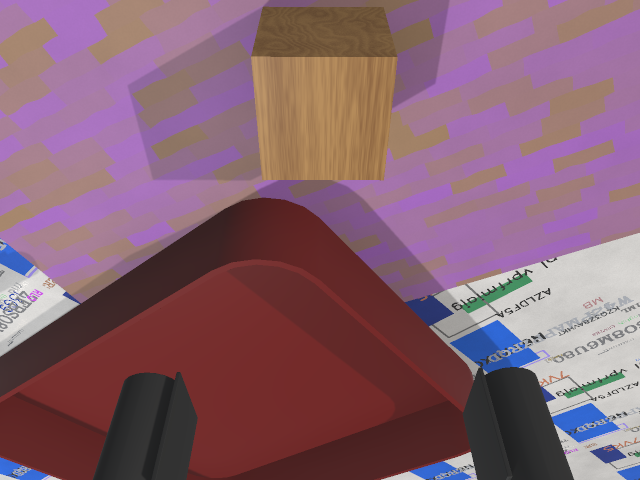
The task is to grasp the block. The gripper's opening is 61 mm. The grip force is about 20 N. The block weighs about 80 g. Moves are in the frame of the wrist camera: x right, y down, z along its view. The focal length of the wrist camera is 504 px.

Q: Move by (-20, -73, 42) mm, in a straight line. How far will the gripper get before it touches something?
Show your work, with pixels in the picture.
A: Path of the gripper's tip: (329, 393) to (260, 109)
Height above the table: 163 mm to 83 mm
Nothing is in the way.
Answer: All the way

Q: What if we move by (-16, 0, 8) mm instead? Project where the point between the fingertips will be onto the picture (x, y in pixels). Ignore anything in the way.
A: (259, 383)

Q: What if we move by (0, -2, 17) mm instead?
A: (328, 366)
